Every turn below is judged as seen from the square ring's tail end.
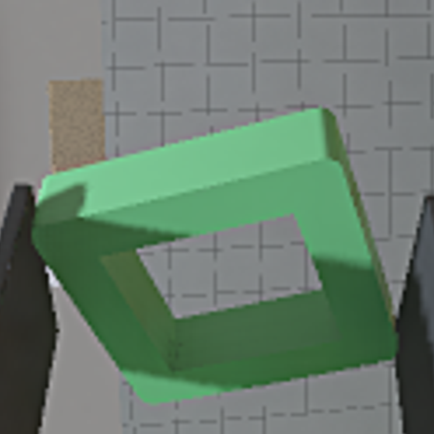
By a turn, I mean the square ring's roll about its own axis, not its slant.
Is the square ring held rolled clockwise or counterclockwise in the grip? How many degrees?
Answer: counterclockwise, 20°
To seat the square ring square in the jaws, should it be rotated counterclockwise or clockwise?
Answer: clockwise
